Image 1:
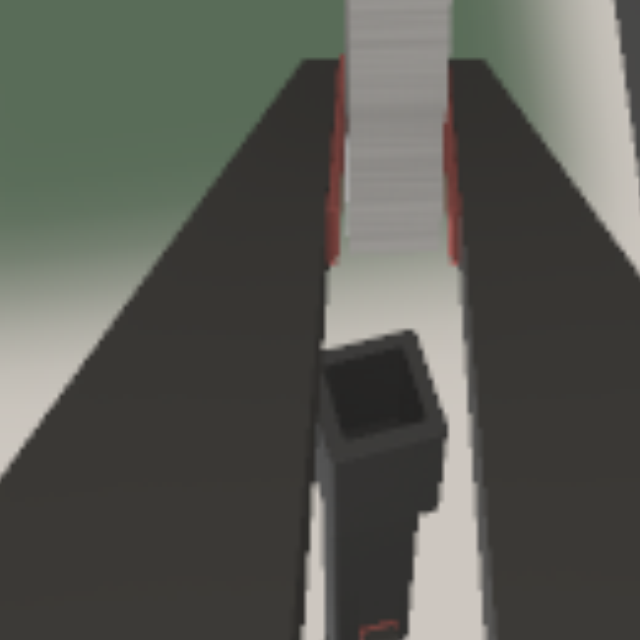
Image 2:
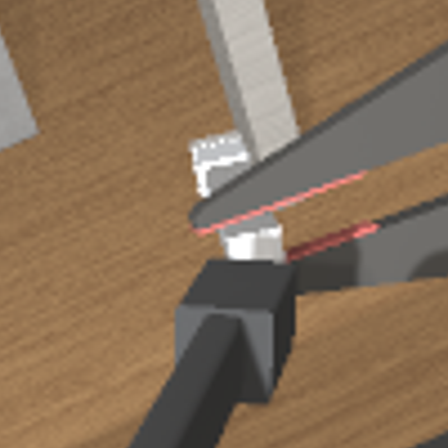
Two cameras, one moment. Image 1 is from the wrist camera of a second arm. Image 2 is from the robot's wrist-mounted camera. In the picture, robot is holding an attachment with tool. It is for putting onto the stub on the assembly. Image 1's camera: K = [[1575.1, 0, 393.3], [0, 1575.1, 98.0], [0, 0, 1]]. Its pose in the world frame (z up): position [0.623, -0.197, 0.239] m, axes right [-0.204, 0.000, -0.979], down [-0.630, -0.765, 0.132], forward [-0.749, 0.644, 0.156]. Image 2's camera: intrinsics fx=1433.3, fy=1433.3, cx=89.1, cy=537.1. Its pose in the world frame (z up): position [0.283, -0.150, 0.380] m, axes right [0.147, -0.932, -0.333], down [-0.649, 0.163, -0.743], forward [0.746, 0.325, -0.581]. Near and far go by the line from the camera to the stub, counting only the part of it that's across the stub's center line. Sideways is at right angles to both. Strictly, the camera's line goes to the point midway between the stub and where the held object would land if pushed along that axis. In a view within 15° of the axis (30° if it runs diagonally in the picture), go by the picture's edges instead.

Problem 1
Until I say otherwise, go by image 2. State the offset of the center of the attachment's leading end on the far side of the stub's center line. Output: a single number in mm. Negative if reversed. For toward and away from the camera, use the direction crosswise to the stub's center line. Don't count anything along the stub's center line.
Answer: -2
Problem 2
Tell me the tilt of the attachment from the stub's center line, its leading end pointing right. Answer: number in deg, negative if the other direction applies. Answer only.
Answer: 16
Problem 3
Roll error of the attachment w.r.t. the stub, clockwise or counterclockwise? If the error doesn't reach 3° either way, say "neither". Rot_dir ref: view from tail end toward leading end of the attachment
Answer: Clockwise
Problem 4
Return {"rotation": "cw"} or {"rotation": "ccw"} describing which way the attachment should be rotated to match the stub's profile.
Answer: {"rotation": "ccw"}
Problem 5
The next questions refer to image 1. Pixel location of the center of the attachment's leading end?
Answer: [374, 393]
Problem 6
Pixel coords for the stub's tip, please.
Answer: [391, 222]
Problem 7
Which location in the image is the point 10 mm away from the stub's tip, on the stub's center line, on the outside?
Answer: [390, 295]
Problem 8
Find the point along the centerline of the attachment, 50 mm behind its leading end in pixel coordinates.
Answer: [368, 556]
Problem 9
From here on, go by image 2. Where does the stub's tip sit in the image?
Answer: [257, 258]
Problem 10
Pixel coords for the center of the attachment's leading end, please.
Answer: [250, 303]
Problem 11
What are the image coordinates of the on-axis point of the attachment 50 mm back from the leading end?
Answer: [178, 441]
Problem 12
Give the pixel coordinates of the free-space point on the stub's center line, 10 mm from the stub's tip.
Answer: [263, 273]
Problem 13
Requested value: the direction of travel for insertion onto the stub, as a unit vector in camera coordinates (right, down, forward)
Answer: [0.01, -0.42, 0.91]
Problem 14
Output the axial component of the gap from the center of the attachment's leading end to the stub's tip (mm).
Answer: 29 mm
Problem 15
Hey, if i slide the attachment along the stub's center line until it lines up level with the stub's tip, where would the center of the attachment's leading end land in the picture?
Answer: [234, 256]
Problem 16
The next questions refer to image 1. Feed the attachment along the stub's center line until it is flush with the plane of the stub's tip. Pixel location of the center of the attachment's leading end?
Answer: [376, 198]
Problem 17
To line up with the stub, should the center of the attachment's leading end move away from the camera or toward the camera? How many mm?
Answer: Toward, 4 mm
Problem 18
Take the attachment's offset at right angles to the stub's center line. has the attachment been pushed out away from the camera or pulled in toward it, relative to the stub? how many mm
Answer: pushed out away from the camera, 4 mm
